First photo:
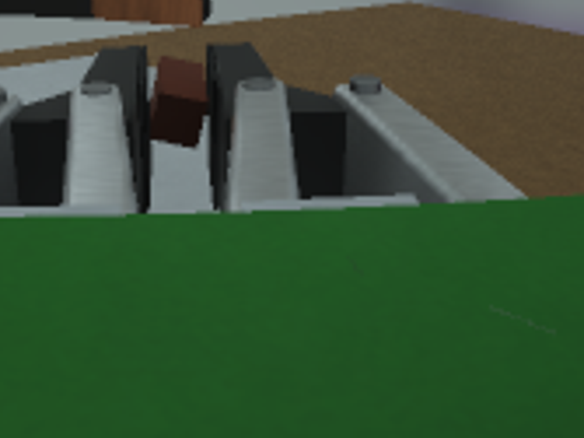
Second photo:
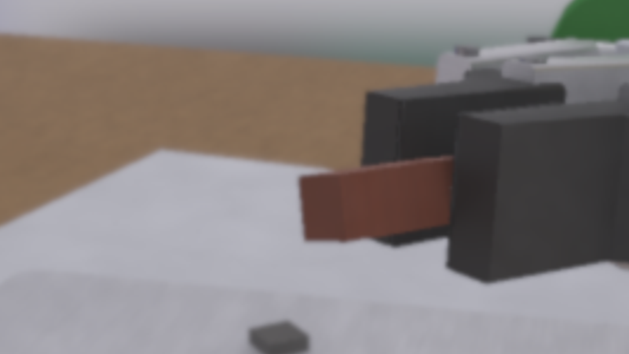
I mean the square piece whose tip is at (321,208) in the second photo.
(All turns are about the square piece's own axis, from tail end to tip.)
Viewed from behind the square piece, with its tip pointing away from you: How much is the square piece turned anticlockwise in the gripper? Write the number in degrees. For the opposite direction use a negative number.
-14
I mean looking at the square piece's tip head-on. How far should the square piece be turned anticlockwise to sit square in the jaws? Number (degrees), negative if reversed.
-14
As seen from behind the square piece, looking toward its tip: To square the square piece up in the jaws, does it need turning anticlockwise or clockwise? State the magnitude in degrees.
14 degrees anticlockwise
